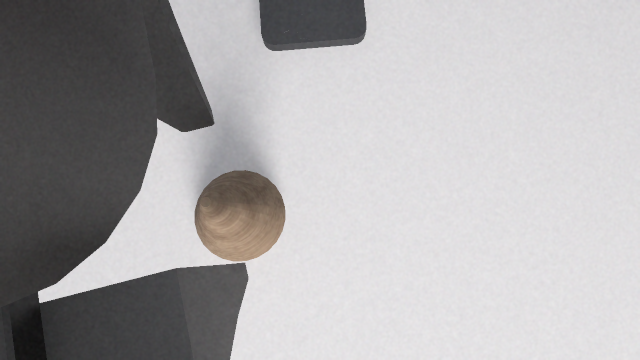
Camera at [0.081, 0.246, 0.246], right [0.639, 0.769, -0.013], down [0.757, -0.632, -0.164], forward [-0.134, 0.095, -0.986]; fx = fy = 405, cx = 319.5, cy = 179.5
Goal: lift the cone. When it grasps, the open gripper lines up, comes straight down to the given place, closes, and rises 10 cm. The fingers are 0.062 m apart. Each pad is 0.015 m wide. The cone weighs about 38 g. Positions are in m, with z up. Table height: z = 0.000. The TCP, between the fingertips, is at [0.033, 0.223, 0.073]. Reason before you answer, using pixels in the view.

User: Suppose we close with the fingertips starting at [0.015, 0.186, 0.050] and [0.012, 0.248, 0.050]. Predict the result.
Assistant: Open fingertips: [143, 221] and [240, 138]
Their height above the table: 0.050 m
Way in: clear.
Between the pads: nothing. They close 0.002 m to the side of it.
Answer: The fingers miss it, and close on air.
